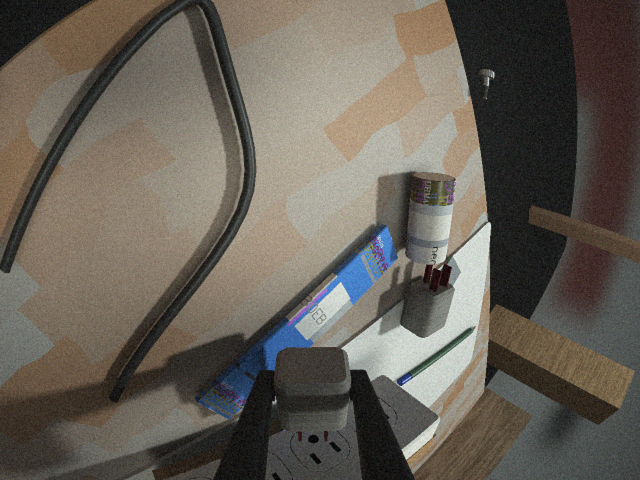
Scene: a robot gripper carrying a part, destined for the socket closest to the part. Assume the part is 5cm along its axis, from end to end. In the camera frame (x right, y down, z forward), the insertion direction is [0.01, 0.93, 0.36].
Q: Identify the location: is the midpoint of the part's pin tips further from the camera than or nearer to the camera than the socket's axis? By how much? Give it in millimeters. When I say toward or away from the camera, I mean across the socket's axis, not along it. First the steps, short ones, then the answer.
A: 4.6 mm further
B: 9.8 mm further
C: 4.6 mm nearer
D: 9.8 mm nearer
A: Leading end at (312, 429), socket at (319, 446)
Gap along the axis ≈ 11.0 mm
Pushed straight in, it lands at (313, 439)
Its miss has a component of 7.0 px further from the camera
Scale that way ≈ 1.51 px/mm
Offset = 7.0 / 1.51 = 4.6 mm
Answer: A
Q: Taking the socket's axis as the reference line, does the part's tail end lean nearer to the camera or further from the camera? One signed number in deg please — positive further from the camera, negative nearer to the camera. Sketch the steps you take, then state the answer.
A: If it were straight, the part would be seen about 33° from end-on
It's seen about 33° from end-on
Its tail end leans 33 - 33 = 0°
Answer: 0
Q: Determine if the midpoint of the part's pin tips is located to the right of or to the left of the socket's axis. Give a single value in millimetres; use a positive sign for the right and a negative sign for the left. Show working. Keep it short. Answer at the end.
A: Leading end at (312, 429), socket at (319, 446)
Gap along the axis ≈ 11.0 mm
Pushed straight in, it lands at (313, 439)
Its miss has a component of 6.3 px to the left
Scale that way ≈ 1.88 px/mm
Offset = 6.3 / 1.88 = 3.4 mm
Answer: -3.4
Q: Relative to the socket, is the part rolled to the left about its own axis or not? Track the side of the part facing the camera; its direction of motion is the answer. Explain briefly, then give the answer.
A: Across its leading end, its midline runs from (299, 429) to (326, 428)
Matched to the socket, that would run from (301, 435) to (324, 422)
So it's rolled about 34° to the left
Answer: Yes
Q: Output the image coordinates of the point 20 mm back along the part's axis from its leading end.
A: (312, 406)
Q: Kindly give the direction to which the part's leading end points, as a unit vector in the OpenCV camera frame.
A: [0.00, 0.93, 0.36]
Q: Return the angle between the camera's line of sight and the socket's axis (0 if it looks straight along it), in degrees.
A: 30°
